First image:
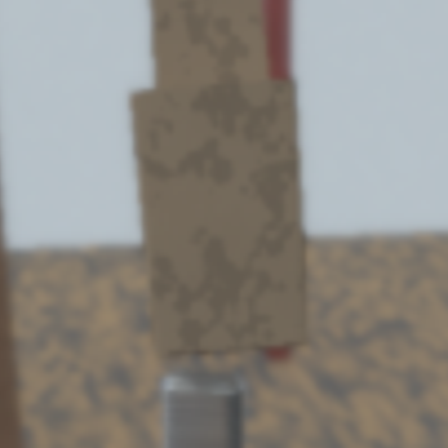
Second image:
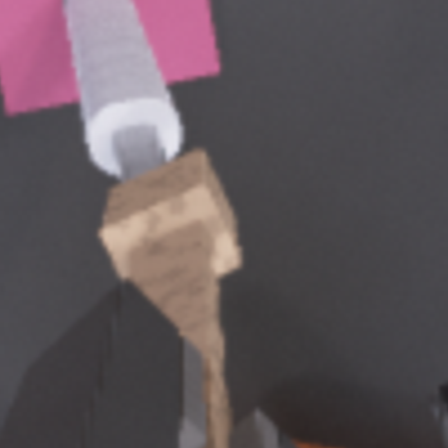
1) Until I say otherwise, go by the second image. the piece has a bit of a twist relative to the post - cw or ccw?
ccw

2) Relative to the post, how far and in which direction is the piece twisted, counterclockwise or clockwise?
It's twisted 14° counterclockwise.

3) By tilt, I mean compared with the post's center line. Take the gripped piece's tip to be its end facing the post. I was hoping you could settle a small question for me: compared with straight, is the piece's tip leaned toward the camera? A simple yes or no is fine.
No

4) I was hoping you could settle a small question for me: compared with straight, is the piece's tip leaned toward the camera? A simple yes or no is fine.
No

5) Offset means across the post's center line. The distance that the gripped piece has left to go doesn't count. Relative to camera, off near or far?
Near

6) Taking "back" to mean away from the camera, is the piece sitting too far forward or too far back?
too far forward

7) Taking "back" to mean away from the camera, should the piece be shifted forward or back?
back

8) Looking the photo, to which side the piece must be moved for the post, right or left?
Left

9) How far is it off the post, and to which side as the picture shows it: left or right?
2 mm to the right

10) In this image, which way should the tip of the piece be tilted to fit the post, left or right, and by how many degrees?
Left, 5 degrees

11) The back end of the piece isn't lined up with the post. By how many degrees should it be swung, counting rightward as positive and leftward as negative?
+5°

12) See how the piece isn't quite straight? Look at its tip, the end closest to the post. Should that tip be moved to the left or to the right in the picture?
Left
